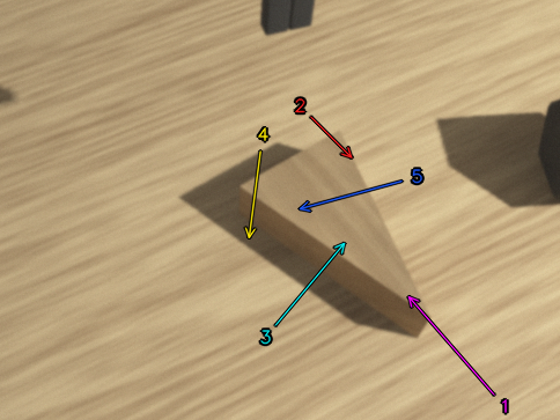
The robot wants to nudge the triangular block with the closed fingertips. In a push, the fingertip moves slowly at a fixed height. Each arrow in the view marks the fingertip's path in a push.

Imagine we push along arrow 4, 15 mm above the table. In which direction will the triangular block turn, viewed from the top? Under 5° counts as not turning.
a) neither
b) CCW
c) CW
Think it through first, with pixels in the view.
The push goes from [260, 151] to [249, 237].
In the view, it goes mostly down.
The center of mass is at [330, 220].
The push's line passes left of the center of mass.
Pushing down, left of the center of mass, turns it counterclockwise.
Answer: b
